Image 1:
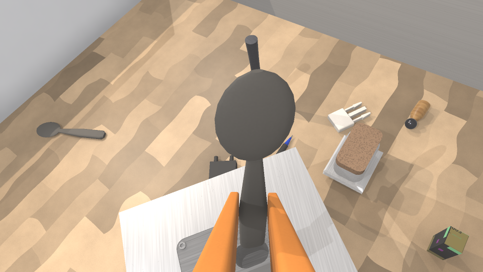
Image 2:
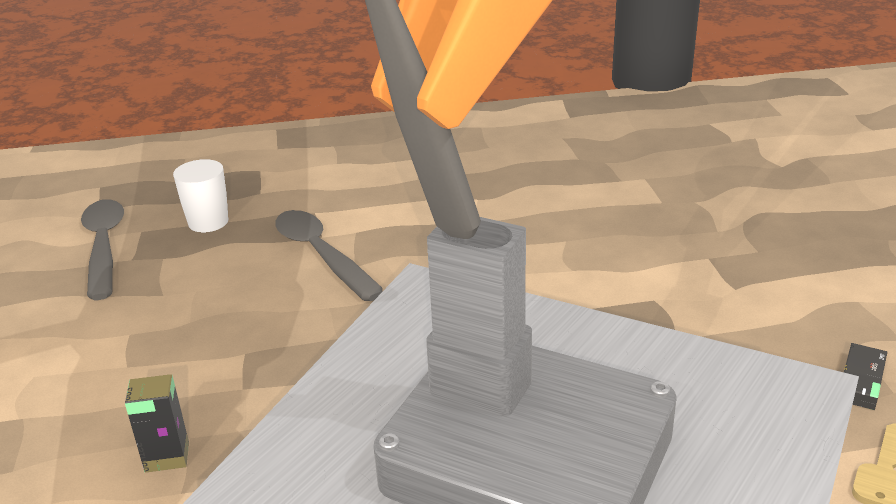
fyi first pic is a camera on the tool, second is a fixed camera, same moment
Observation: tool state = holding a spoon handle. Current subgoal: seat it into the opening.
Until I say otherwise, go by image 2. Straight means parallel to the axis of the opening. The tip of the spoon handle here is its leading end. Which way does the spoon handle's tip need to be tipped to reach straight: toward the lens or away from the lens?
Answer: Toward the lens, by 4.2°.

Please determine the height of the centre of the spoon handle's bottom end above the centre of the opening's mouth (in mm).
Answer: 1.8 mm

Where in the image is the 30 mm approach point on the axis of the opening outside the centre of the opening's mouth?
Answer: (473, 136)

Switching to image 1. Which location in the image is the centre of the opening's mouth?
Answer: (251, 253)

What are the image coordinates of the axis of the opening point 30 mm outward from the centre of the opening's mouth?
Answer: (244, 243)

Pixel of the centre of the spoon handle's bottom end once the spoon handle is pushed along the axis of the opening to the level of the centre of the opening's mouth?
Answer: (252, 244)

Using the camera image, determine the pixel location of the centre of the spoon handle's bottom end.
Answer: (252, 244)

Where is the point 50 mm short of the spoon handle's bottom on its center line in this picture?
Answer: (253, 197)

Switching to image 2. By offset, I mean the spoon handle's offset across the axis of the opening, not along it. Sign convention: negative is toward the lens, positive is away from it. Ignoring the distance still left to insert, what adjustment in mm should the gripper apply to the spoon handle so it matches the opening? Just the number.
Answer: 2.8

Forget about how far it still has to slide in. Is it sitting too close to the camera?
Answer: Yes

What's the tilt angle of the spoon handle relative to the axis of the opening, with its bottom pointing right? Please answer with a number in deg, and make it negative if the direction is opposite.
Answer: 14.0

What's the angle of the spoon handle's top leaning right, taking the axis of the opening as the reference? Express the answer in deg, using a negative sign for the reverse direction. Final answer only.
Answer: -14.0

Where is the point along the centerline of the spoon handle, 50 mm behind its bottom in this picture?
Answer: (406, 76)

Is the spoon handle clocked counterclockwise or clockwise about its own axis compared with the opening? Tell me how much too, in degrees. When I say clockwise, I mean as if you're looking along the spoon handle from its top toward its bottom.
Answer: Clockwise, 7.8 degrees

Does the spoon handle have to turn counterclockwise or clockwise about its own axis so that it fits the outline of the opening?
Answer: Counterclockwise

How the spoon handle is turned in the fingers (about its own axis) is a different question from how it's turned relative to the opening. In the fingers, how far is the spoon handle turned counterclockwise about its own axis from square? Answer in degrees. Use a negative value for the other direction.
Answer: 11.8

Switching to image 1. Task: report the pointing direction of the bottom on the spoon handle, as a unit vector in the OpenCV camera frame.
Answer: [0.01, 0.68, 0.74]

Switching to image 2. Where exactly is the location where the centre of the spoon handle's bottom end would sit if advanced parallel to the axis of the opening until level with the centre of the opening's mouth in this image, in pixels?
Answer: (462, 238)

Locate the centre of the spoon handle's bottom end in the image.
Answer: (461, 233)

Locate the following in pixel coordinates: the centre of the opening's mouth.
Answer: (476, 232)

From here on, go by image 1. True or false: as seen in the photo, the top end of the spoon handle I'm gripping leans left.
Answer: False

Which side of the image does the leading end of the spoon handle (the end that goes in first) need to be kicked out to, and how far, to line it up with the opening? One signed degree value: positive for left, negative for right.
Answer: -6.9°
